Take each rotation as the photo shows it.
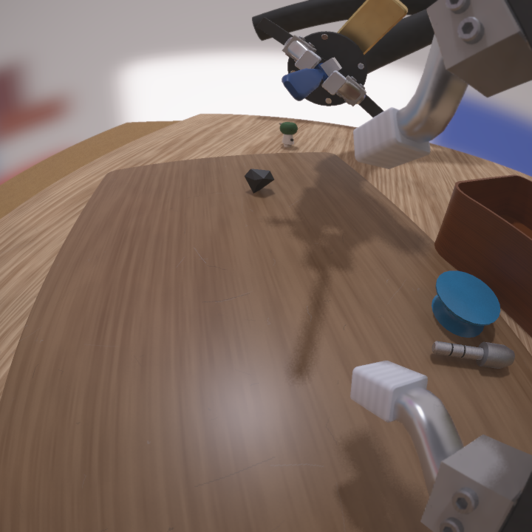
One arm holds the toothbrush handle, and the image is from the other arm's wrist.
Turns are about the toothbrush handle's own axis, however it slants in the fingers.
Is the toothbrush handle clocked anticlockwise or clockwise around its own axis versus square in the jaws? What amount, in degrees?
clockwise, 16°
